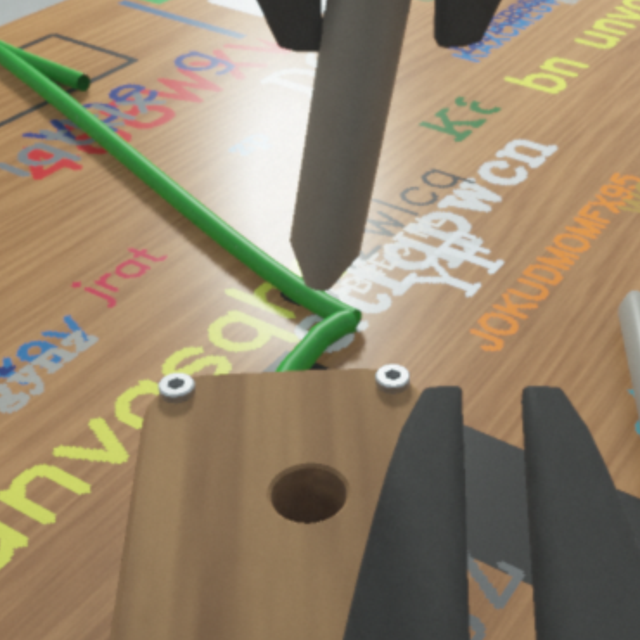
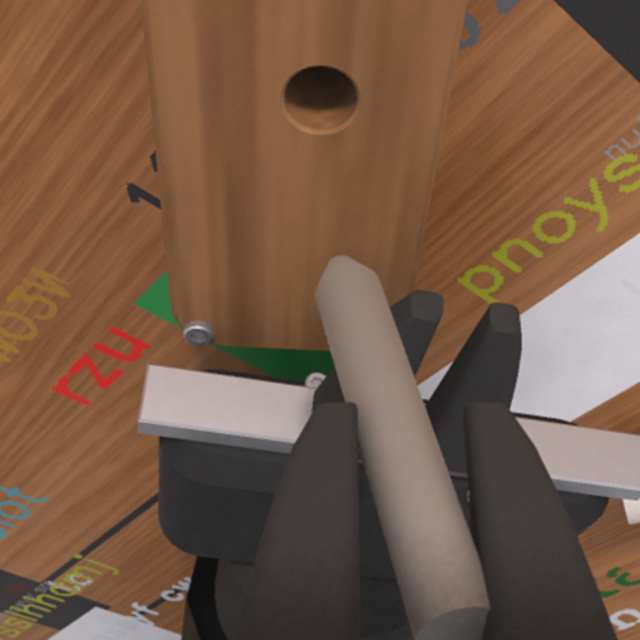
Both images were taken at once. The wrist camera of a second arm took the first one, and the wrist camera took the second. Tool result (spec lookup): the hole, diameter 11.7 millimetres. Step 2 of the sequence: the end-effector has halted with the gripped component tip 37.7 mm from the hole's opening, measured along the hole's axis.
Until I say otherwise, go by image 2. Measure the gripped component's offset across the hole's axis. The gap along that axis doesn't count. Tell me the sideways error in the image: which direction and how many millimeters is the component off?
Right, 3 mm

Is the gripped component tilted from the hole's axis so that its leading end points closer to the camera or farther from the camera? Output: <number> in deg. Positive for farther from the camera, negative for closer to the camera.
5

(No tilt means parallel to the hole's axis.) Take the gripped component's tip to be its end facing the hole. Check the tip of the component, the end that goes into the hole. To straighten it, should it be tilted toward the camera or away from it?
Toward the camera

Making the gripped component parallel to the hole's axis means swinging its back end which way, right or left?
Left

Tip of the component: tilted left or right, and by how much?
Left by 12°

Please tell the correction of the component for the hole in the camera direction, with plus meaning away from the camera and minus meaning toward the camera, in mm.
+1 mm

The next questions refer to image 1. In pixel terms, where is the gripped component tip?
(318, 283)

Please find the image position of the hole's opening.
(308, 492)

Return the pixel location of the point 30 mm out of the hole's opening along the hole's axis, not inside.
(297, 337)

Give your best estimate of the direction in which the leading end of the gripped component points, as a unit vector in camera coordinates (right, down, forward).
[-0.22, 0.78, 0.59]

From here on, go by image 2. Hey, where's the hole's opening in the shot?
(320, 101)

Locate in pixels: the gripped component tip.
(339, 266)

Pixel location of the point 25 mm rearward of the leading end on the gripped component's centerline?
(381, 395)

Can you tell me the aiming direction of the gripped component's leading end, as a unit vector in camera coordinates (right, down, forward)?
[-0.20, -0.76, 0.62]

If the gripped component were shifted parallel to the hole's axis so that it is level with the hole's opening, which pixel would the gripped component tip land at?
(340, 96)

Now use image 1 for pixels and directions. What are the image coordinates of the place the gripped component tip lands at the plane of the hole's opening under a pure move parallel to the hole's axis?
(328, 486)

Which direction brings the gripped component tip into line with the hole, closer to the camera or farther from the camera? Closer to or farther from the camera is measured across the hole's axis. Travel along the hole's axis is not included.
Closer

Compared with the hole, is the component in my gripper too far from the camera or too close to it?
It's too far from the camera.
